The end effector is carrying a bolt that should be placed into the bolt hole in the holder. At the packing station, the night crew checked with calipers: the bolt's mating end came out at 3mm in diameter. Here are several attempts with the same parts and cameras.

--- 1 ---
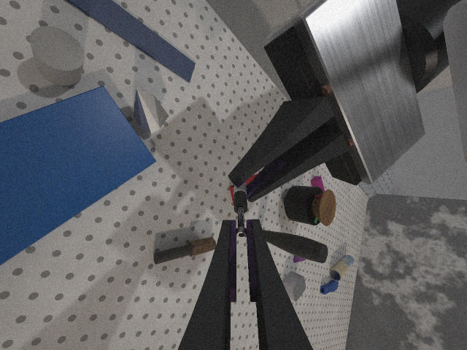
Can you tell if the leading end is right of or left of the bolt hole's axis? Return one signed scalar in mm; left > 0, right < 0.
0.0

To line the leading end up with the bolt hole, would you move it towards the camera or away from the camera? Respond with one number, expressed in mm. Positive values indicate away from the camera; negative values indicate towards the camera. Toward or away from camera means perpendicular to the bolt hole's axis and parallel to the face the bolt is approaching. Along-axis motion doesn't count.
0.0

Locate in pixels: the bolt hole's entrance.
[240, 208]

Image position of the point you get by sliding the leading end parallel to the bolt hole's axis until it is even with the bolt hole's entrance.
[240, 208]

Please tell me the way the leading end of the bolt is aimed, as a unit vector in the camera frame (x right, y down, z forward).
[0.01, -0.52, 0.86]

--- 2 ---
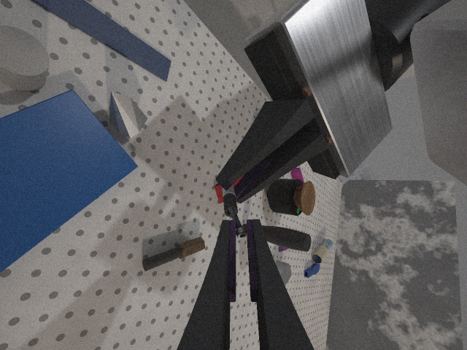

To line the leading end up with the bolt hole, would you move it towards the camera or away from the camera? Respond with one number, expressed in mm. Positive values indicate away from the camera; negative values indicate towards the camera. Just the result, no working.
3.7

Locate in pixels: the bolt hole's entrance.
[231, 211]

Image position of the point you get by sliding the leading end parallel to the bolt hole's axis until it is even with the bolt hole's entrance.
[231, 206]

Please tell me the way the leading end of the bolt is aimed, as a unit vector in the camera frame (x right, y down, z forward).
[-0.30, -0.57, 0.77]

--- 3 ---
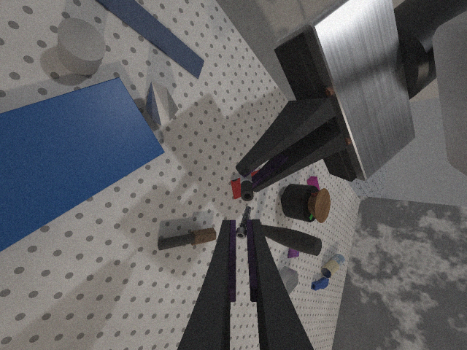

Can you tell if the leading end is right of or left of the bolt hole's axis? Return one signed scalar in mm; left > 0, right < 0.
-0.2

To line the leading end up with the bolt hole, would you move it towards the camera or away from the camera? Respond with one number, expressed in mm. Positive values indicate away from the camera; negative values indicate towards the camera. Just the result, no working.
1.1

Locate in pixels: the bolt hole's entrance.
[247, 196]

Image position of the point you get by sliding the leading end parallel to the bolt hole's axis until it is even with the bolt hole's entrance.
[247, 194]

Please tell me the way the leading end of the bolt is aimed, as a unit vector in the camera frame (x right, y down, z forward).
[0.27, -0.57, 0.78]

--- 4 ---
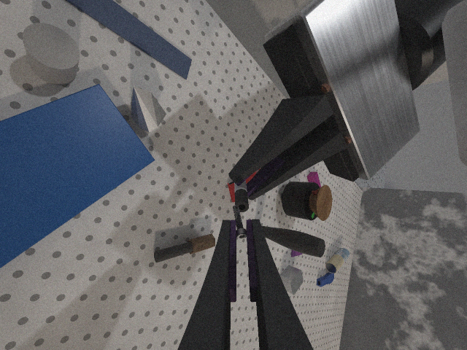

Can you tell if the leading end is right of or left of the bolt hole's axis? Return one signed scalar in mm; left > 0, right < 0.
3.2

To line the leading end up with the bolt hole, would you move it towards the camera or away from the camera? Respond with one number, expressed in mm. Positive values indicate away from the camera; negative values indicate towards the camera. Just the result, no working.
2.1

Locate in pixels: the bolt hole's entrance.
[242, 207]

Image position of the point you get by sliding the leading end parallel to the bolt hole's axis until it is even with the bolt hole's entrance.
[235, 204]

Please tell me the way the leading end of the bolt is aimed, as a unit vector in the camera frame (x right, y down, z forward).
[-0.16, -0.65, 0.75]

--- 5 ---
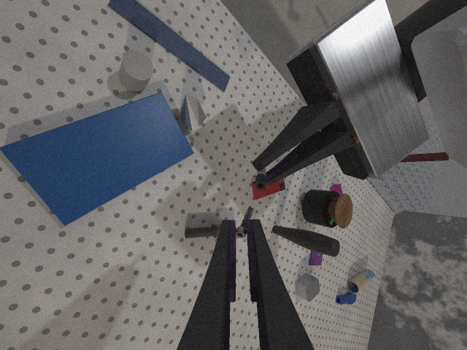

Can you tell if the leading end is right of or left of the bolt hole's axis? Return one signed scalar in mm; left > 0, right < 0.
4.4

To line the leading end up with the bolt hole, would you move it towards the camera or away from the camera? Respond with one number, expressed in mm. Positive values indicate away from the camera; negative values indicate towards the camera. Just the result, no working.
4.1

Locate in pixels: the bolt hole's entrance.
[260, 185]

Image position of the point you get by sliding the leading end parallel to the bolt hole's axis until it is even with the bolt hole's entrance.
[253, 179]

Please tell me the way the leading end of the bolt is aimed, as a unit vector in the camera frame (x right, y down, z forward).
[0.34, -0.53, 0.78]
